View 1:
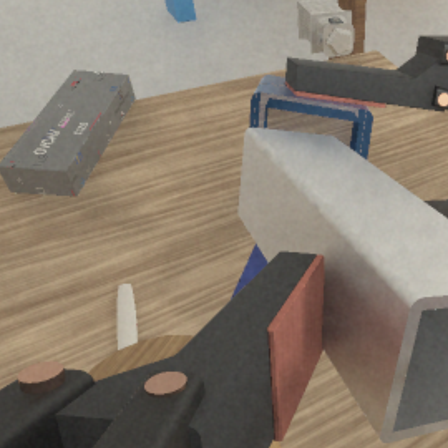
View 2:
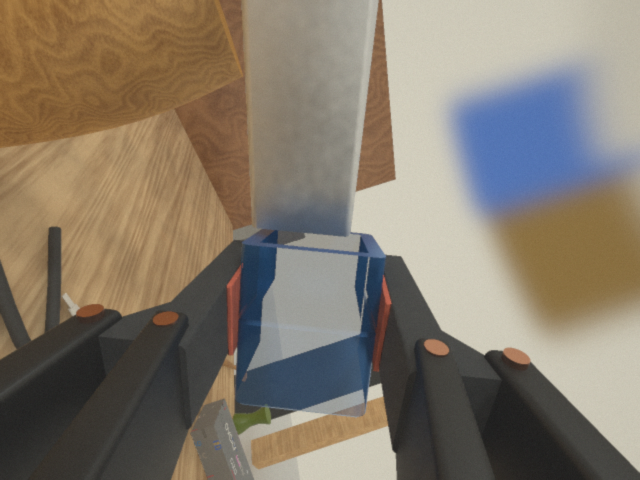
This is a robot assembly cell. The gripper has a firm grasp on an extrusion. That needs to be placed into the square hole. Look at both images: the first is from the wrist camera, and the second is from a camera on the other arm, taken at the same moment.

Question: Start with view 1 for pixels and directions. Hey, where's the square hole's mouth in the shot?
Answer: x=308, y=160

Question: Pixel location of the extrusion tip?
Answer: x=288, y=177

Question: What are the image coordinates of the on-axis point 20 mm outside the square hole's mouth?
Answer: x=309, y=176

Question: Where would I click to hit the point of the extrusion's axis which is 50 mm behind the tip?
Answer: x=347, y=239

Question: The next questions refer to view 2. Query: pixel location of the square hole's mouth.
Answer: x=317, y=238

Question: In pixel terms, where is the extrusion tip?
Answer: x=306, y=211

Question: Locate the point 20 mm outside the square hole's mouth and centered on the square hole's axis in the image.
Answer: x=322, y=175

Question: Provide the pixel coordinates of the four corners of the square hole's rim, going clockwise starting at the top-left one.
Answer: x=259, y=242, x=278, y=226, x=360, y=234, x=368, y=253

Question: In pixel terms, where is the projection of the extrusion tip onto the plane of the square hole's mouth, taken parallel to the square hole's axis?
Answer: x=304, y=233

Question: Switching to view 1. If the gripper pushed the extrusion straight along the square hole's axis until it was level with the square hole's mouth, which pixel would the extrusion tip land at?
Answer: x=288, y=170

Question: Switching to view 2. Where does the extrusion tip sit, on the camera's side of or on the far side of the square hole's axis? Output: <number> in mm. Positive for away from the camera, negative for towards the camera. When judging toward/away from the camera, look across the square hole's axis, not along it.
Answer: 6.4

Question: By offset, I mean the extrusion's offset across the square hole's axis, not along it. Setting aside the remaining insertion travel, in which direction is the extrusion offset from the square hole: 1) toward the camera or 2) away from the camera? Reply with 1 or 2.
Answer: 2

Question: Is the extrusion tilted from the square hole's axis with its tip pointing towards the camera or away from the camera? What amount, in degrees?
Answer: Away, 19°

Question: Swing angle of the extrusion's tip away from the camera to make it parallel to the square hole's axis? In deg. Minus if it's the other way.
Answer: -19

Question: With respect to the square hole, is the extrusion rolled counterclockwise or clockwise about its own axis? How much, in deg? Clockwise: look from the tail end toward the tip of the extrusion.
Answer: Clockwise, 1°

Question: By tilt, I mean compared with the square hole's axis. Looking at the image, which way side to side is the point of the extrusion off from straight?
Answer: Right

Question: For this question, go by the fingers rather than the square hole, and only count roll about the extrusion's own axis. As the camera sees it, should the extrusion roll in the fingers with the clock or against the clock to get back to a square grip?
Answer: against the clock

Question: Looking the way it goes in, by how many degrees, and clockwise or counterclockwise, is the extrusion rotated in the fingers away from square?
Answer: It's rotated 11° clockwise away from square.
